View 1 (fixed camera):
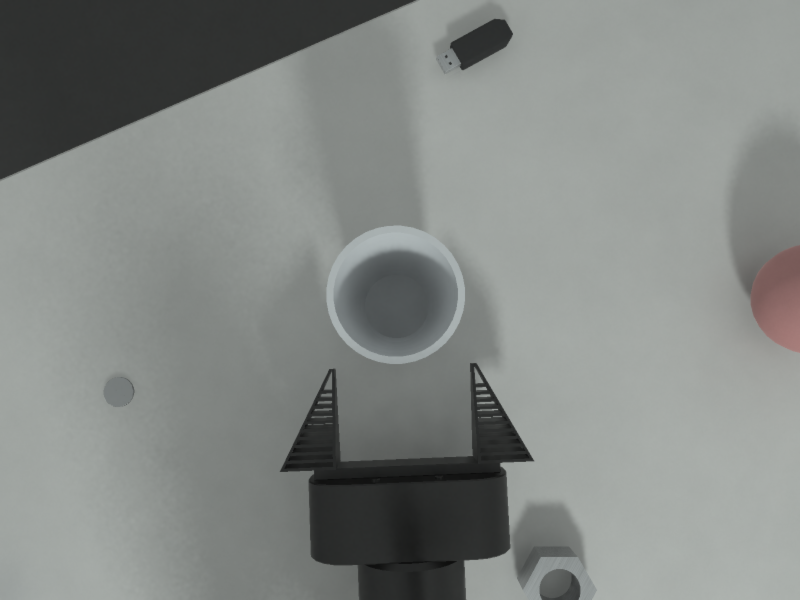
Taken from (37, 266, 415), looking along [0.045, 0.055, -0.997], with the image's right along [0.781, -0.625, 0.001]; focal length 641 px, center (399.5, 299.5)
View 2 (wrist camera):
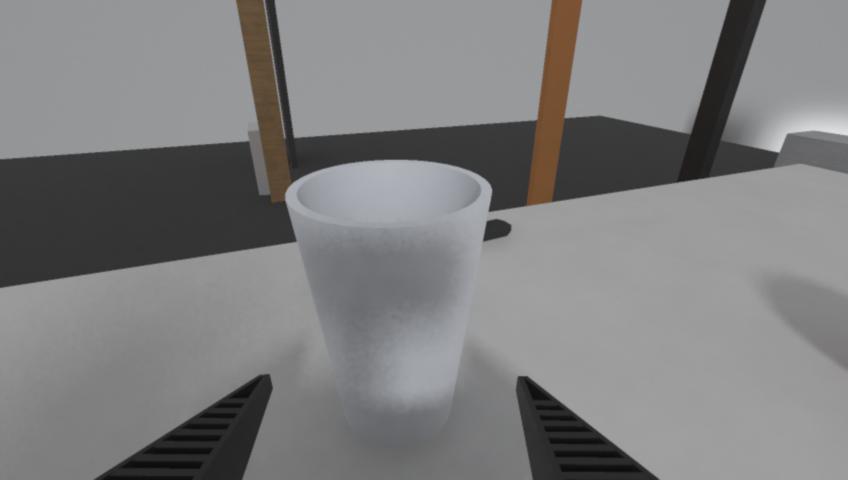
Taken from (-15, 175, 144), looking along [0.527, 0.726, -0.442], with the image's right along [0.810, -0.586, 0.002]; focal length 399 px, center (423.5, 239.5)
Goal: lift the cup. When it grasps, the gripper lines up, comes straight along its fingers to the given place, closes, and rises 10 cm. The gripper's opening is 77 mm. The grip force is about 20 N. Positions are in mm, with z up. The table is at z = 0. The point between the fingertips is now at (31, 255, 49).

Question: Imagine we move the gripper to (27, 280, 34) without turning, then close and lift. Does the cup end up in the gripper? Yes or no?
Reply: No
